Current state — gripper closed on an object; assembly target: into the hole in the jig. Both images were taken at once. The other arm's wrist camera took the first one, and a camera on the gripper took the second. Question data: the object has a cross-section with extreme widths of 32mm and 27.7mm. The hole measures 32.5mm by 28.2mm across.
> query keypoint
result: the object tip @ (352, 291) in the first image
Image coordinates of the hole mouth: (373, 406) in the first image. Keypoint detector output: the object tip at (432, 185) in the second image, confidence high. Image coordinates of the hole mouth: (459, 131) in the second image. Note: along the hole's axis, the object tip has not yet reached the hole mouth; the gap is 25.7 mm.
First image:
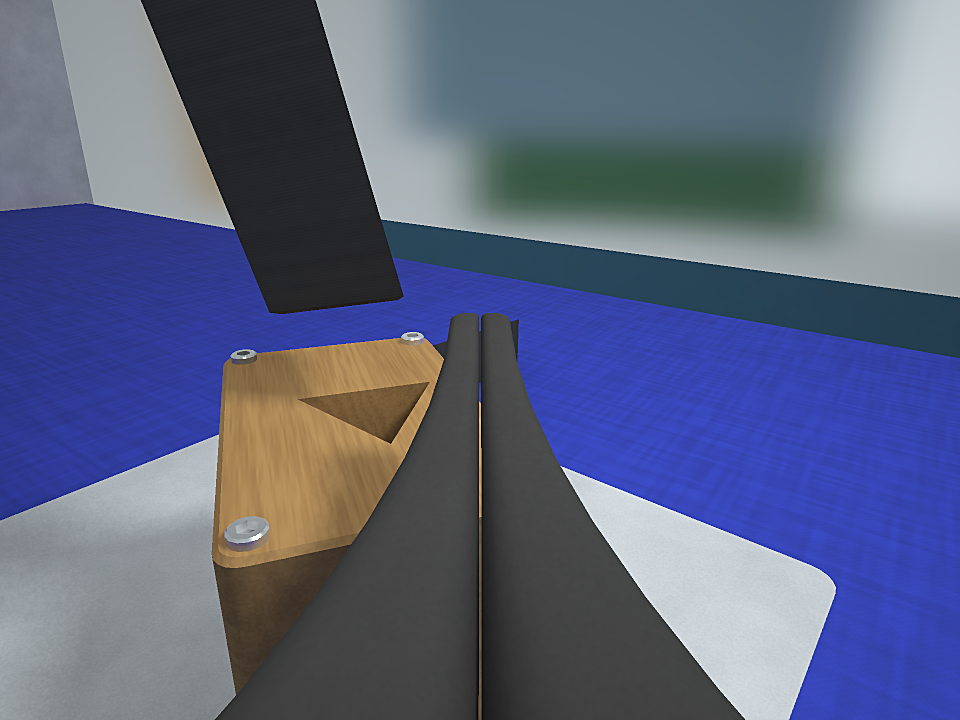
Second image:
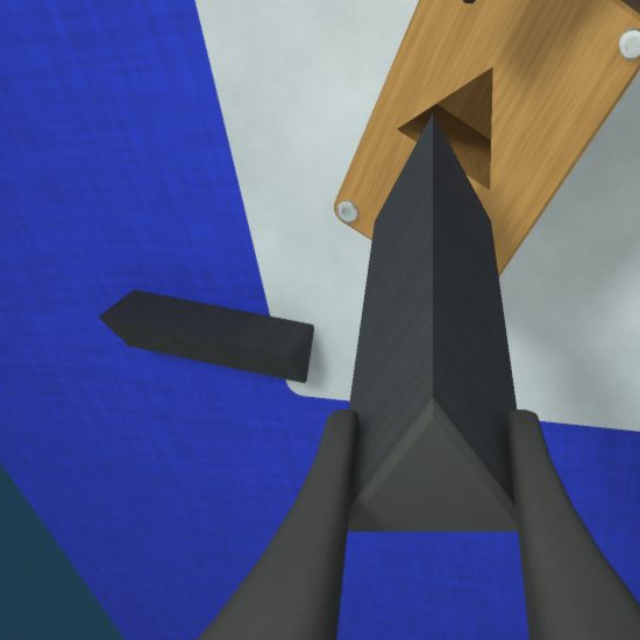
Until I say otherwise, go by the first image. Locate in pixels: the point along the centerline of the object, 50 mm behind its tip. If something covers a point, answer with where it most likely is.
(271, 52)

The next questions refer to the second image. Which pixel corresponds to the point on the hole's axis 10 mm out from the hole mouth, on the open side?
(451, 140)

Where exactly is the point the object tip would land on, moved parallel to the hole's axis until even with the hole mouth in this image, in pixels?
(453, 157)

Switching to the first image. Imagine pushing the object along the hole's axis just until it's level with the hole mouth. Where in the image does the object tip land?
(358, 395)

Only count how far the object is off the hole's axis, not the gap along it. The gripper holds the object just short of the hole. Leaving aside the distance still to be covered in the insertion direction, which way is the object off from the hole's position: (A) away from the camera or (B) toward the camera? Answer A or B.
A

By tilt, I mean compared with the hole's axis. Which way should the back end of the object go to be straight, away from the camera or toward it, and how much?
Away from the camera, 4.5 degrees.

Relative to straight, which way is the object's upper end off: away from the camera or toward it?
Its upper end is off toward the camera.

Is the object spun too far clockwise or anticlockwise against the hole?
anticlockwise

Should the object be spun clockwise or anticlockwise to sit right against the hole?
clockwise

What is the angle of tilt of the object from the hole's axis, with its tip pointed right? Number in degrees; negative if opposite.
14.1

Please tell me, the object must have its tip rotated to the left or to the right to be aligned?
To the left.

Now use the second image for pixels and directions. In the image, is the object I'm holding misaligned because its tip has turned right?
No

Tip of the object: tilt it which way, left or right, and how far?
13.9° to the right
